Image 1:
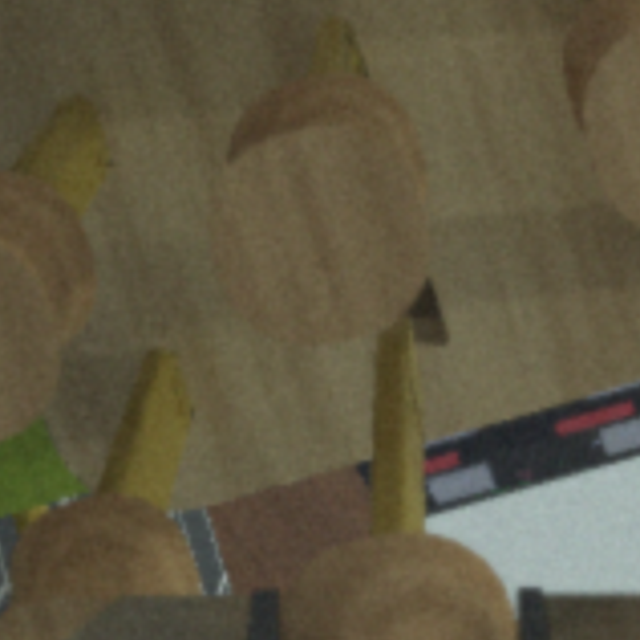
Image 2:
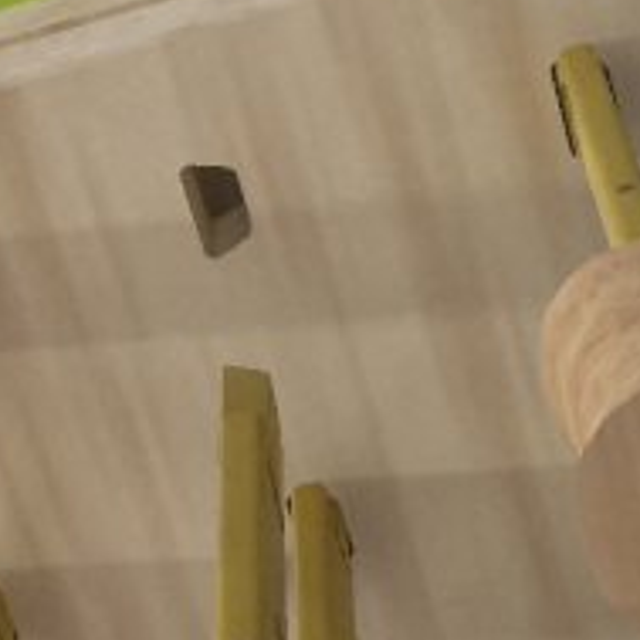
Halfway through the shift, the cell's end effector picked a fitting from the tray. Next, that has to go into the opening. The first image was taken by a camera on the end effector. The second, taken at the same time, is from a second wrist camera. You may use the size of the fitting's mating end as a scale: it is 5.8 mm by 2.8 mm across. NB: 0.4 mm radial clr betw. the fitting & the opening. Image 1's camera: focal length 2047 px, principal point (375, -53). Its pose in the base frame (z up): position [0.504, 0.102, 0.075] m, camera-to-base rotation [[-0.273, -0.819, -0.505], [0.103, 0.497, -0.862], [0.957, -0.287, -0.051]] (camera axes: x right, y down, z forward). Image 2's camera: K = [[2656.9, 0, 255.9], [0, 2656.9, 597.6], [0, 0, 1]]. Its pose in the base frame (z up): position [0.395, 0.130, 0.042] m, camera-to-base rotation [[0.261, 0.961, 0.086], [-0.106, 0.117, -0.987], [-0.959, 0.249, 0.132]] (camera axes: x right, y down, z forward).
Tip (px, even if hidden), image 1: (398, 350)
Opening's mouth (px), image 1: (422, 315)
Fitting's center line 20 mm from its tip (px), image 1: (398, 448)
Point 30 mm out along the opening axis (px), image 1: (426, 444)
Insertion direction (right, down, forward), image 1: [0.01, -0.14, 0.99]
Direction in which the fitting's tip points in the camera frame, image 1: [0.01, -0.14, 0.99]
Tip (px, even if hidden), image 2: (252, 401)
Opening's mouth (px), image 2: (218, 207)
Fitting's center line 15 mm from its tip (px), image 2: (252, 521)
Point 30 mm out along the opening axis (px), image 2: (213, 407)
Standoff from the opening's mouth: 20.6 mm
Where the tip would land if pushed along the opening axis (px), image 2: (251, 266)
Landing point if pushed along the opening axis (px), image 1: (398, 272)

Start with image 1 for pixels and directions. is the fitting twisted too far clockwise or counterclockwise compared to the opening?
clockwise

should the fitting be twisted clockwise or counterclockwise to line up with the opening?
counterclockwise

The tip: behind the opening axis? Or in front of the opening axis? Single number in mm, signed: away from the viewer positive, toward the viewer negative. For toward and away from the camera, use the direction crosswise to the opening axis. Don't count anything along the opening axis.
-4.0

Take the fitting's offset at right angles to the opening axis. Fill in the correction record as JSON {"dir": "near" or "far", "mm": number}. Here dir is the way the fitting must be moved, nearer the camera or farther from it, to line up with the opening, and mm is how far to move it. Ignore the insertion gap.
{"dir": "far", "mm": 4.0}

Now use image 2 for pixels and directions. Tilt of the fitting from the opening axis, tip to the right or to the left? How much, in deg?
0°
